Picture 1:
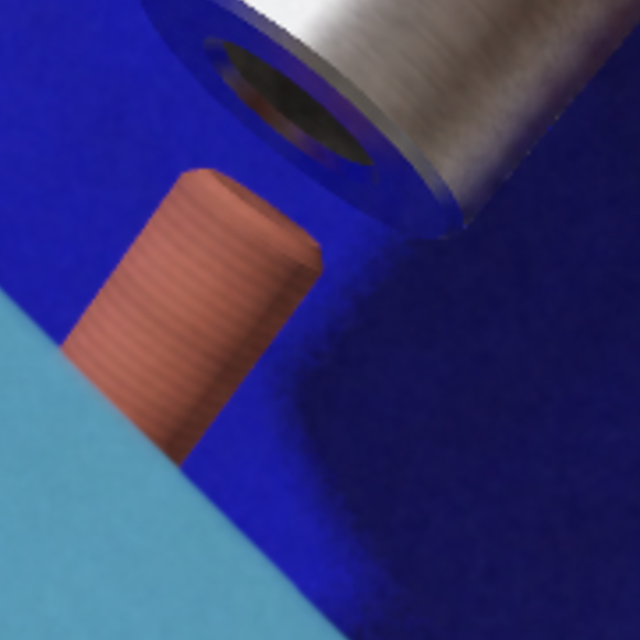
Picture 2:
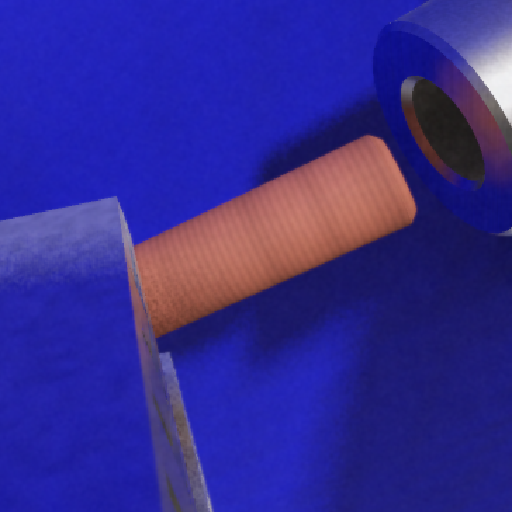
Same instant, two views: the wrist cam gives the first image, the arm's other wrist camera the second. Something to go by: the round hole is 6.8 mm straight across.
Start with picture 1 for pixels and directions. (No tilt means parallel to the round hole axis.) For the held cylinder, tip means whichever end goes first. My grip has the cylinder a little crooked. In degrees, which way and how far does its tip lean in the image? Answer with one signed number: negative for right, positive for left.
4.4°
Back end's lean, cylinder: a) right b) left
a
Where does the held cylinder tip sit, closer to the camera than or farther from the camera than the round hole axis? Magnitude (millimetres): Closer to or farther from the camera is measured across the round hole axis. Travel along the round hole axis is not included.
farther, 1 mm
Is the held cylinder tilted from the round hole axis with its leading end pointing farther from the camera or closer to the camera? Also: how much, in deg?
closer, 15.6°
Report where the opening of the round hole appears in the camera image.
(290, 112)
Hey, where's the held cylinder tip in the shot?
(263, 207)
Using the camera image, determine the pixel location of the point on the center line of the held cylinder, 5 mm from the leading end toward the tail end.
(179, 324)
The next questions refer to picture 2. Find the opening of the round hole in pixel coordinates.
(441, 134)
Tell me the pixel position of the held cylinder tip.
(398, 175)
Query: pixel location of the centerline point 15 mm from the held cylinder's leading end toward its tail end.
(173, 278)
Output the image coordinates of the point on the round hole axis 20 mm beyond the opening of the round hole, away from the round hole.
(146, 303)
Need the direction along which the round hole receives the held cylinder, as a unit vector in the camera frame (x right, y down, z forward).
[0.87, -0.50, 0.01]
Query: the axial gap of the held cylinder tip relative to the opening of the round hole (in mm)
3 mm
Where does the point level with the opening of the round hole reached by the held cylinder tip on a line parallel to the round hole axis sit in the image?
(441, 150)
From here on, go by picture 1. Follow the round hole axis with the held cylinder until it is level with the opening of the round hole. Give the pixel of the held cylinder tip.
(319, 140)
